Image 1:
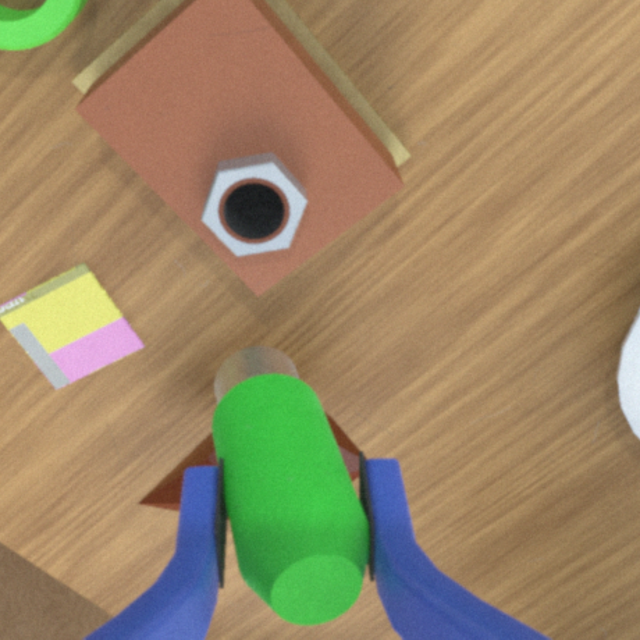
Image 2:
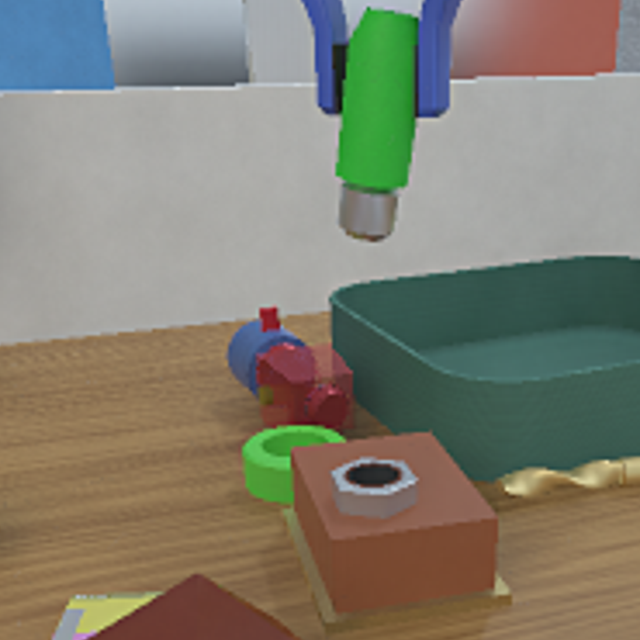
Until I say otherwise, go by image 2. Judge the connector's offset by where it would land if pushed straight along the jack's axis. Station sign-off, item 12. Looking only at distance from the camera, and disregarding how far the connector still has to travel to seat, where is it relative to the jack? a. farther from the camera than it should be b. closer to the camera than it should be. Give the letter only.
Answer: b
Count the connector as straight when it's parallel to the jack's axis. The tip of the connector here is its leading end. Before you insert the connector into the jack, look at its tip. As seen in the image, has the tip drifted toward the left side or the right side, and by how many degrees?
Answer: The left side, 9 degrees
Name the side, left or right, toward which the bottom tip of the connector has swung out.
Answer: left
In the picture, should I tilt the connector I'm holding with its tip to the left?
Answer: No
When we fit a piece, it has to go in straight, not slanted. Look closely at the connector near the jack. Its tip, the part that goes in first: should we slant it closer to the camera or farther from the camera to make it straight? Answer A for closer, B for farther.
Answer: A
